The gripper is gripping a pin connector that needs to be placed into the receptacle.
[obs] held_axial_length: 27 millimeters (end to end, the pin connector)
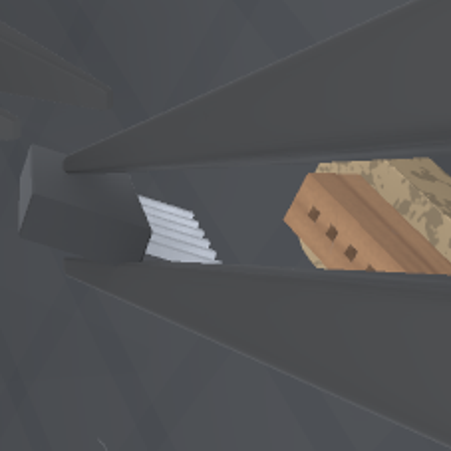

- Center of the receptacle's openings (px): [358, 263]
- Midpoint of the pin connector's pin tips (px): [204, 241]
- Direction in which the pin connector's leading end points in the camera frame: [0.95, 0.29, 0.14]
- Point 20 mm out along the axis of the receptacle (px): [262, 266]
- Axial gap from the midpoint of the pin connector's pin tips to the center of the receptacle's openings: 28.1 mm
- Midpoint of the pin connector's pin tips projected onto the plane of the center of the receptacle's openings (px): [342, 238]
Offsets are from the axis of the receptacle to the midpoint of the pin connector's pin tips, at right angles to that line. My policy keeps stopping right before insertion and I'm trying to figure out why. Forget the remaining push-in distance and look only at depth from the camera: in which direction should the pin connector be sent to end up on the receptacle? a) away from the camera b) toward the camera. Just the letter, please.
b
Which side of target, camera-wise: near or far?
Far.
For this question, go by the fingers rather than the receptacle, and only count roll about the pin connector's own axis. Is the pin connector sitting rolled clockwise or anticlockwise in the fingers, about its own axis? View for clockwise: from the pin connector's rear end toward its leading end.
Clockwise
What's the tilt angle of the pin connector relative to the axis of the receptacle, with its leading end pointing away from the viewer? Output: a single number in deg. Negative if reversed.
-23.8
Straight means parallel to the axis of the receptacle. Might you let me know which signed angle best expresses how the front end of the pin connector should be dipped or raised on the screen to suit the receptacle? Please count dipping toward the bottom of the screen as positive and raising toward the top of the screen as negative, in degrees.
-18.1°
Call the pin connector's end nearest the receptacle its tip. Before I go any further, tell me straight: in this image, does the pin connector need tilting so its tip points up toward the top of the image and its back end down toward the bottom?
Yes
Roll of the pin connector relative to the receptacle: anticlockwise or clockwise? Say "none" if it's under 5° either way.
Anticlockwise
